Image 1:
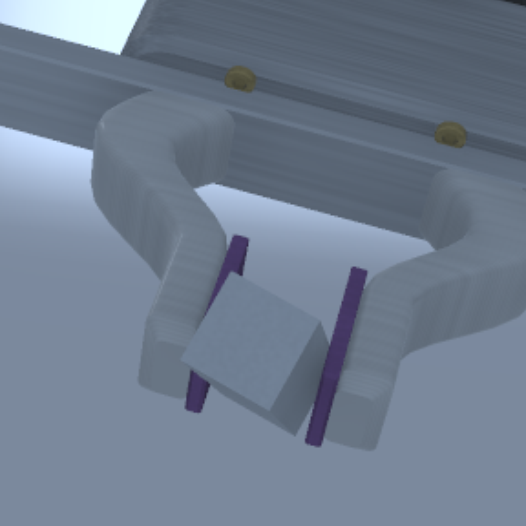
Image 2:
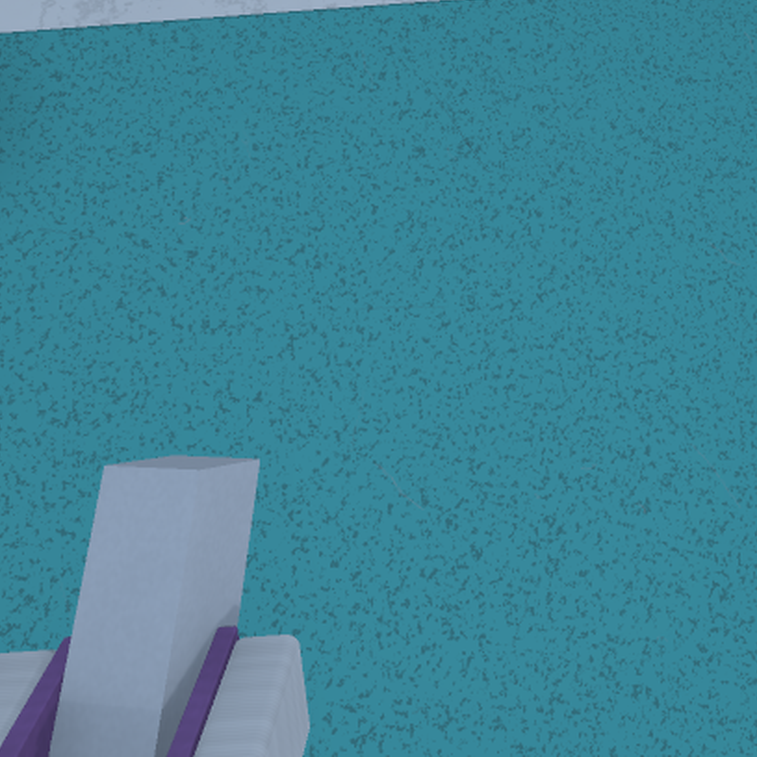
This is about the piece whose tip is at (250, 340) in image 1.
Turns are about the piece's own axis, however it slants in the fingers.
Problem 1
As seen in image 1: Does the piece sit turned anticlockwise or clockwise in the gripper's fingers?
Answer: clockwise

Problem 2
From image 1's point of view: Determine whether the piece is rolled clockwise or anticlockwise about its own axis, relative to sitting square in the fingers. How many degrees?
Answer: clockwise, 14°

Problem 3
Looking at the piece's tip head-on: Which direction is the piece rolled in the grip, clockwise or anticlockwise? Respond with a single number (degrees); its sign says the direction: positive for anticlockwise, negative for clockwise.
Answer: -14

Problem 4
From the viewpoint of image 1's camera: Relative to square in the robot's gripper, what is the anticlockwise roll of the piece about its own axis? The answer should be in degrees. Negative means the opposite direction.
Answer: -14
